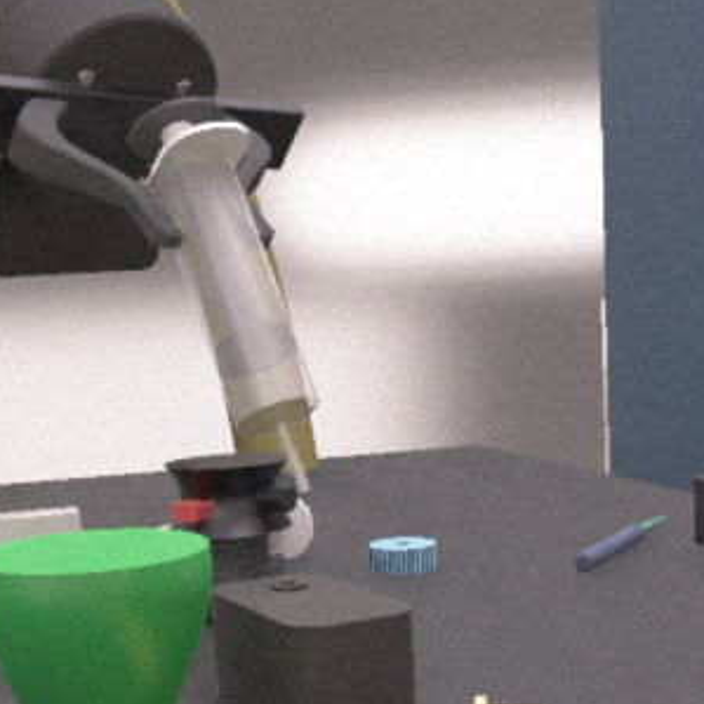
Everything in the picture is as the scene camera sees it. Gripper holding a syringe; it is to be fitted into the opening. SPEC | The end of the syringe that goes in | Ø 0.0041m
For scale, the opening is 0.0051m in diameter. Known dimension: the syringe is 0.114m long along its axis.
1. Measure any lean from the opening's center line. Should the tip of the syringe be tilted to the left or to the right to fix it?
The tip should be tilted to the left.

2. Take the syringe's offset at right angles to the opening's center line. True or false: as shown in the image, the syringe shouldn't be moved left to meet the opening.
False

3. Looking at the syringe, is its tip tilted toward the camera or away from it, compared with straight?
toward

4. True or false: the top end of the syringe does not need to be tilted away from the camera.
True
